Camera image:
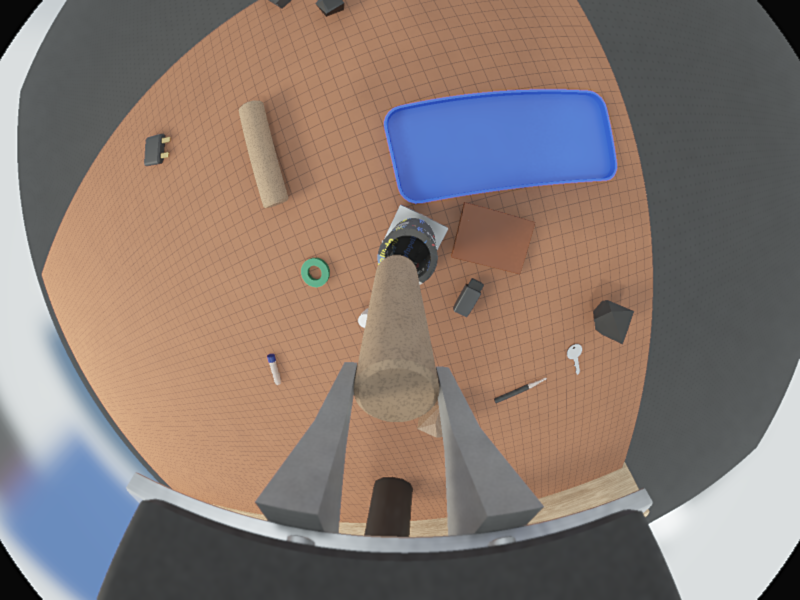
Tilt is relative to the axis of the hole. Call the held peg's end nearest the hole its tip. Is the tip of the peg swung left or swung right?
It's swung left.
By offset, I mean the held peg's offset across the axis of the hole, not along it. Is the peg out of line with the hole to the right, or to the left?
left
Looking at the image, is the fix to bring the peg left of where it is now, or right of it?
The fix is to bring it right.
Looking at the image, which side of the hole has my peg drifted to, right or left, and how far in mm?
Left, 4 mm
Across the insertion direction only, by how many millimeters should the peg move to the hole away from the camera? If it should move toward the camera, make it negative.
-10 mm
